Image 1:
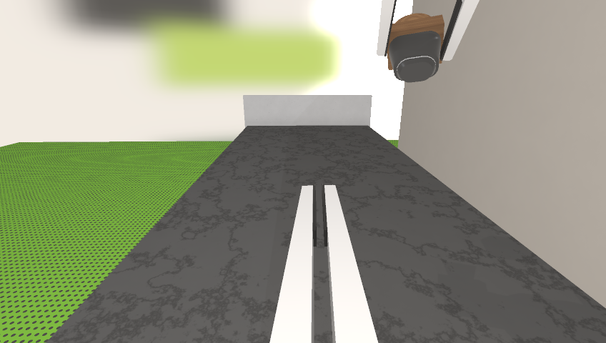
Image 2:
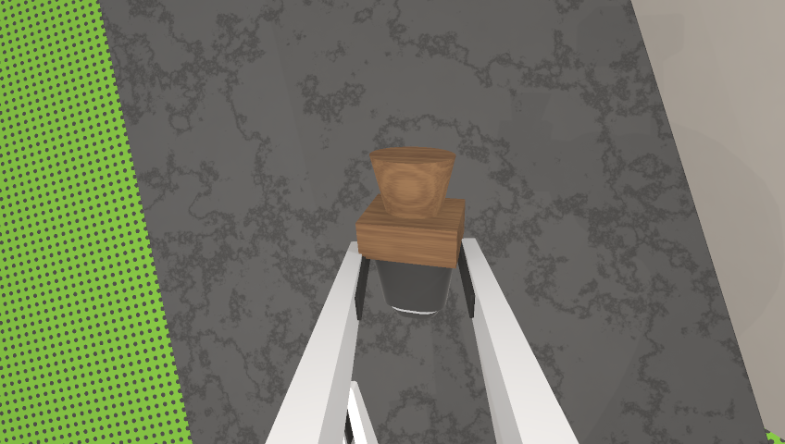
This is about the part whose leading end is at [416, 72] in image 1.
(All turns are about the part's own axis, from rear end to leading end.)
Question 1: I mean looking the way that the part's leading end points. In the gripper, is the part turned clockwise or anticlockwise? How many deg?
14° clockwise
